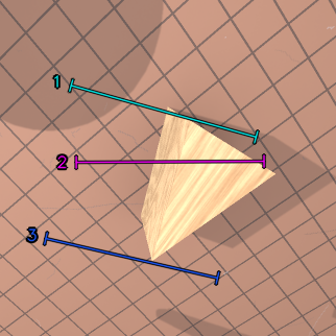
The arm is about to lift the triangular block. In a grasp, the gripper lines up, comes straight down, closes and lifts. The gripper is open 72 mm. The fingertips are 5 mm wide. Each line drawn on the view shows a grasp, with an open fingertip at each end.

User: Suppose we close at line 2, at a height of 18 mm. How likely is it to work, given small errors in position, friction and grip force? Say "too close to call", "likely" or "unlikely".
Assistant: likely
